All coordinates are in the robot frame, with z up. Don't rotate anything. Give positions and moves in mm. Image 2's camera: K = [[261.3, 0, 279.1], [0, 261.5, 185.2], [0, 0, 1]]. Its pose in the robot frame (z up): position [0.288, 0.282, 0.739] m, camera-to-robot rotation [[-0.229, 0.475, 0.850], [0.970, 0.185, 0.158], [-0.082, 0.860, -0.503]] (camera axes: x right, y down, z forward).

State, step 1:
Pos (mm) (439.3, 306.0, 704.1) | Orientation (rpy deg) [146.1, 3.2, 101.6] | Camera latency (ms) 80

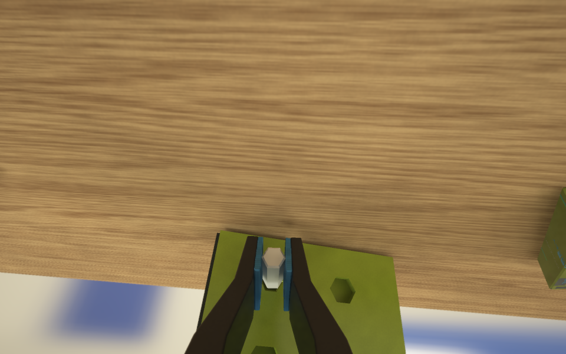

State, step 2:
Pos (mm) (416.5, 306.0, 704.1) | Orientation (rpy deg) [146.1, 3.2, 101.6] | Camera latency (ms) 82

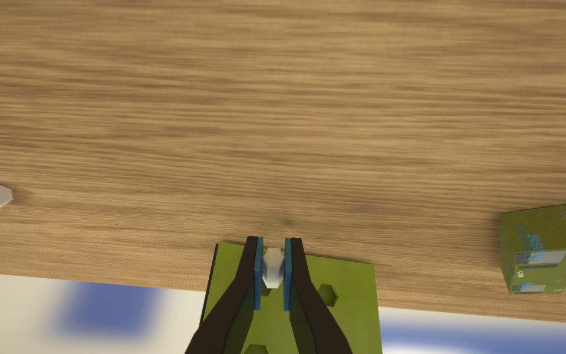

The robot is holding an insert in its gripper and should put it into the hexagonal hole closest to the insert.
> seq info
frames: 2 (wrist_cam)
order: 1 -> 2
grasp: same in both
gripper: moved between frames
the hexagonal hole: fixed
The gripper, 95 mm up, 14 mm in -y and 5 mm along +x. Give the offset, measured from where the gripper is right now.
(5.0, -14.0, 95.0)

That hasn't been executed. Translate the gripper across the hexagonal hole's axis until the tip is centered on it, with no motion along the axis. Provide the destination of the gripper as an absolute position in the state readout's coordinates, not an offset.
(416.5, 306.1, 704.1)
